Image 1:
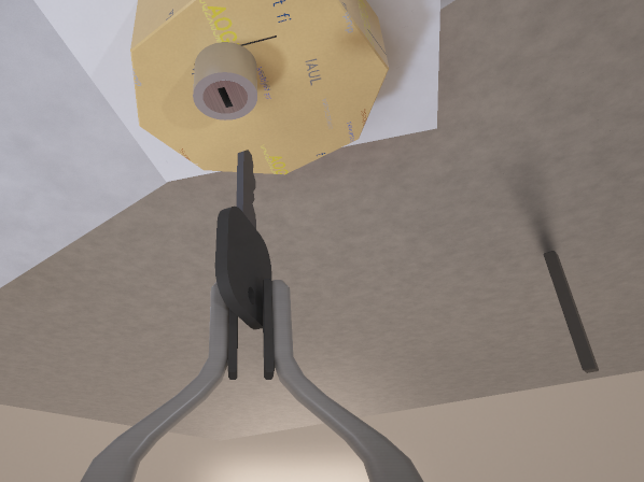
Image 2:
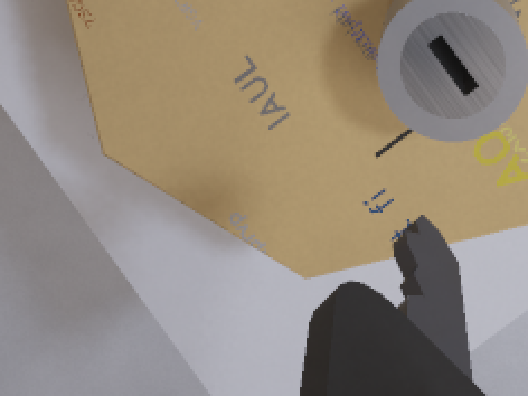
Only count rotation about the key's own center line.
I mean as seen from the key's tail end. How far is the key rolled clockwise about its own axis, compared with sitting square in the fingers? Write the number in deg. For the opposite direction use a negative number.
-25
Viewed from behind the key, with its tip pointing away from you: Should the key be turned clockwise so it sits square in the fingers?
Yes
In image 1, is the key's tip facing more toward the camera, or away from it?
Away
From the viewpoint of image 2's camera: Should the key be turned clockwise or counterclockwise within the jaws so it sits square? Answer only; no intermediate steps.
Clockwise
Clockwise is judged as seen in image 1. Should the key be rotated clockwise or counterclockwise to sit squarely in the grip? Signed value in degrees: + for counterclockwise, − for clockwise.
-25
